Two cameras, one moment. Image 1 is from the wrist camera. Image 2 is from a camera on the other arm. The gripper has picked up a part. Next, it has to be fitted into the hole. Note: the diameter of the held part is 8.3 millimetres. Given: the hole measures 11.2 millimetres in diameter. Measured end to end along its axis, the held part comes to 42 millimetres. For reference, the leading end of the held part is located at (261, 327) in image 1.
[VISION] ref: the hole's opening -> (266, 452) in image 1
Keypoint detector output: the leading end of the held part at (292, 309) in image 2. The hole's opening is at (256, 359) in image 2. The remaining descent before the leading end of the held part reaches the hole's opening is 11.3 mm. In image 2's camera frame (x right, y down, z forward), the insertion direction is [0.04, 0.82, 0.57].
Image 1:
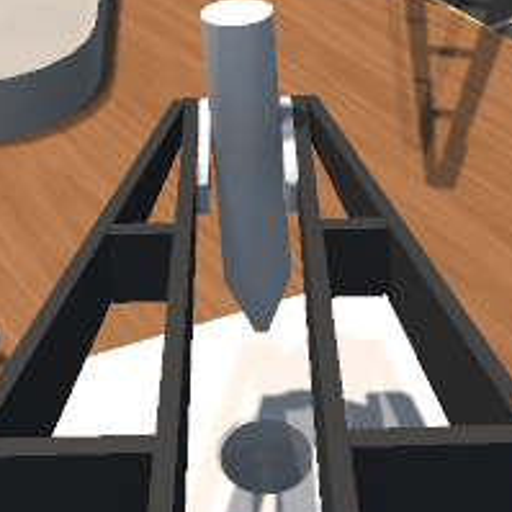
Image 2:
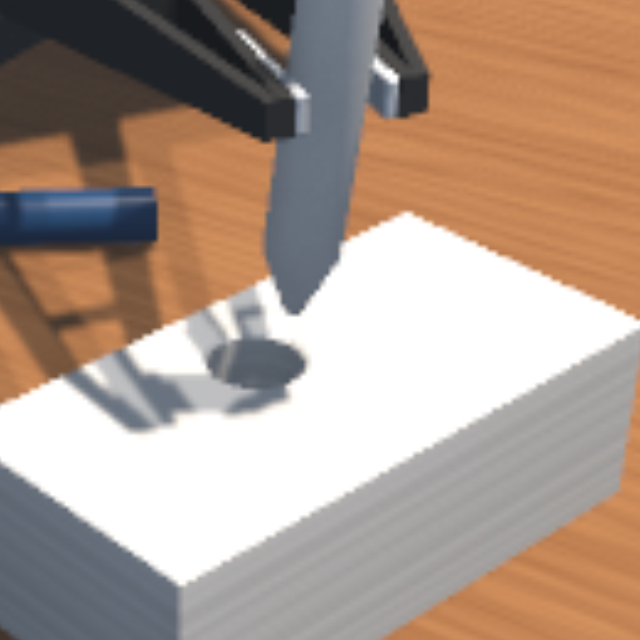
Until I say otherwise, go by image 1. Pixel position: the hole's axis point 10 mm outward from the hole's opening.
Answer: (265, 387)

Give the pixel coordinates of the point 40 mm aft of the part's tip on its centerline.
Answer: (238, 28)

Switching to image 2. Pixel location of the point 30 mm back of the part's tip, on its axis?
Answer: (331, 57)

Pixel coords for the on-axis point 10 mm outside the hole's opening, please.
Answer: (258, 283)

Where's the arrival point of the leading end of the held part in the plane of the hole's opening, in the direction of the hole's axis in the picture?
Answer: (288, 397)

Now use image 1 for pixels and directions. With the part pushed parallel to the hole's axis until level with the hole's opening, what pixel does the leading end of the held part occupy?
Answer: (262, 398)

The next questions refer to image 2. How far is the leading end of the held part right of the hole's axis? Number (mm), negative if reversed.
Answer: 4

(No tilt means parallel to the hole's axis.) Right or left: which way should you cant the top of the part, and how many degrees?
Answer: Left, 5.0 degrees

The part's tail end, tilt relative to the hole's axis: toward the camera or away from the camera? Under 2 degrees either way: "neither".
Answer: Toward

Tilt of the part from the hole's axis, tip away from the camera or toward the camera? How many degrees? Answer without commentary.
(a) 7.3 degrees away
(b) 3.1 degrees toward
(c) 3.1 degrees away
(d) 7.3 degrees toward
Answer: c

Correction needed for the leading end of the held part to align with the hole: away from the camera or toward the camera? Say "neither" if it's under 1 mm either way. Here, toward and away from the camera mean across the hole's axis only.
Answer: Away

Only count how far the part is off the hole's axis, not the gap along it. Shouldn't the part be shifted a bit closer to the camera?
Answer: No

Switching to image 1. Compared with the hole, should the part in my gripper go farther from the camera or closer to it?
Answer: It should go closer to the camera.

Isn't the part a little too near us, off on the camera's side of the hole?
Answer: No
